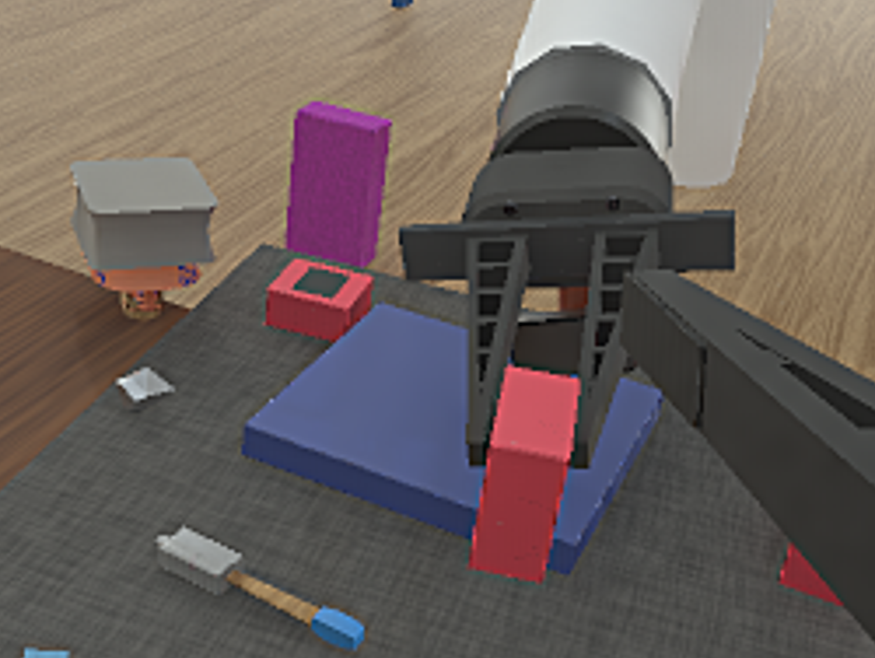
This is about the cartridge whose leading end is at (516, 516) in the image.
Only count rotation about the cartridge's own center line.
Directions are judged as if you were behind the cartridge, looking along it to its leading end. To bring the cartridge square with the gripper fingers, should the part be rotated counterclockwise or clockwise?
clockwise

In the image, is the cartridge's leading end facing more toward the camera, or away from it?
toward

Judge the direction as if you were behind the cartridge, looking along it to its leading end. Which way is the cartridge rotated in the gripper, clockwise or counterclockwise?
counterclockwise

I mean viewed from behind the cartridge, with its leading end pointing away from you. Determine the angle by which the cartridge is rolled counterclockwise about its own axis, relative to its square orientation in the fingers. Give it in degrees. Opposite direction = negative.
+14

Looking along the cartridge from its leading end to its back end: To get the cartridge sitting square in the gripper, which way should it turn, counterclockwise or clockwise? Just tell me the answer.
counterclockwise
